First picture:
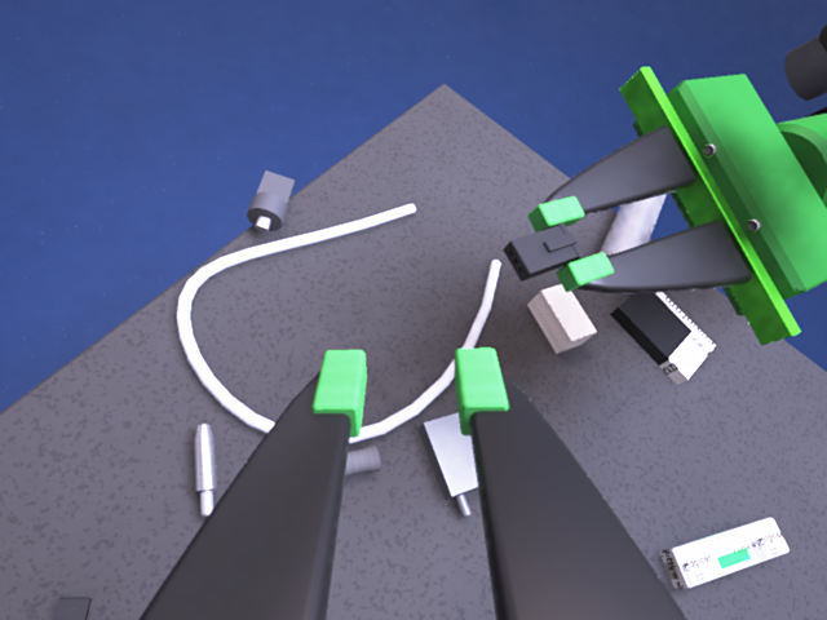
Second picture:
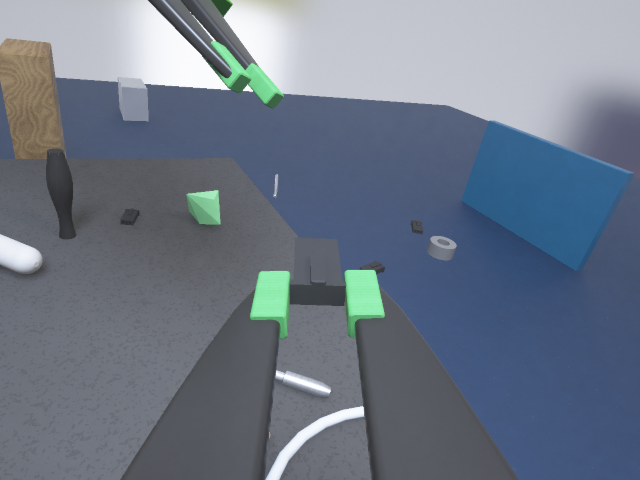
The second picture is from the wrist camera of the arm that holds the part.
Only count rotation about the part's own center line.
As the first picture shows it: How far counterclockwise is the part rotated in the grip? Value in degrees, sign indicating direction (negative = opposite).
4
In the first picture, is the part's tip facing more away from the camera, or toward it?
Toward
